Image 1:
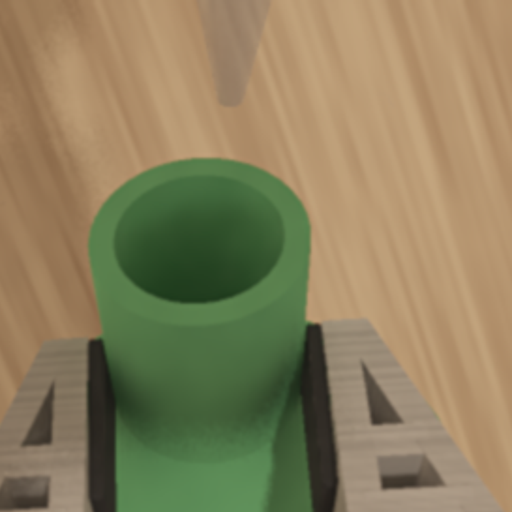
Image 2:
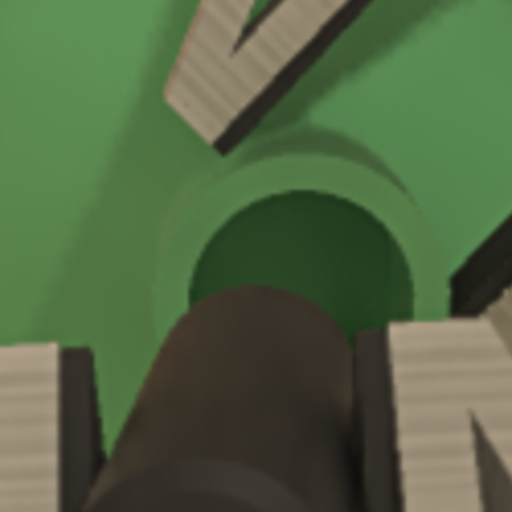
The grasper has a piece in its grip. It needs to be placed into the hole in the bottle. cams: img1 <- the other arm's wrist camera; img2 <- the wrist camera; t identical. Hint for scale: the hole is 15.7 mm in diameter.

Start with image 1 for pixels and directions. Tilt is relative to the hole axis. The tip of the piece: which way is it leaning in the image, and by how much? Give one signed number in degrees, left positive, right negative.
2.7°
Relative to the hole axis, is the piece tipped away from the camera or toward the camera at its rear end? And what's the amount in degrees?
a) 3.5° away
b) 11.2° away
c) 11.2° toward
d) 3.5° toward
a
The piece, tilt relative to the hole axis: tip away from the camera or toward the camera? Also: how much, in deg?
toward, 3.5°
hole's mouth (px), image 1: (198, 237)
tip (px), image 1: (230, 98)
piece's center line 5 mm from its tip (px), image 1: (232, 42)
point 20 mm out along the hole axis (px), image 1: (188, 51)
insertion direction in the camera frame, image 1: [0.11, 0.49, 0.87]
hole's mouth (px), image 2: (300, 306)
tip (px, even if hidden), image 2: (275, 312)
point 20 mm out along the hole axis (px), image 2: (313, 361)
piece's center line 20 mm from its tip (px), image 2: (257, 378)
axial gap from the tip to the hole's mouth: 15.3 mm
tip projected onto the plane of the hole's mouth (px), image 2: (268, 274)
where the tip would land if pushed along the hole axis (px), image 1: (232, 234)
